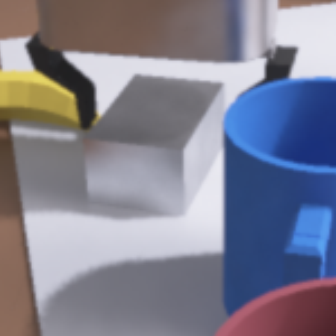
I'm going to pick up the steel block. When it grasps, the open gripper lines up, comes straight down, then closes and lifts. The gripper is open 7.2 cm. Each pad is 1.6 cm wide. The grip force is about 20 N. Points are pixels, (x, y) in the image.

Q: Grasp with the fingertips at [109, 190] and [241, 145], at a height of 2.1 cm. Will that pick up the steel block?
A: No
